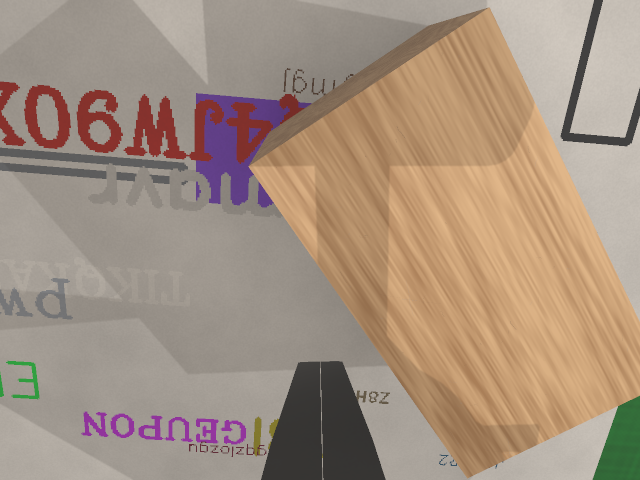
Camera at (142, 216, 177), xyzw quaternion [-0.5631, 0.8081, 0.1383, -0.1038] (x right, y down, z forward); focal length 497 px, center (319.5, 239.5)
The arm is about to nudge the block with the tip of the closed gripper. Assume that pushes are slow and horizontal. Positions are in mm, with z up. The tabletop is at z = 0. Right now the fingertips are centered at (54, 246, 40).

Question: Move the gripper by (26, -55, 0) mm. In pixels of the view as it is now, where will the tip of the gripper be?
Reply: (466, 238)

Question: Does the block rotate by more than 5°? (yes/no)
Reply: no
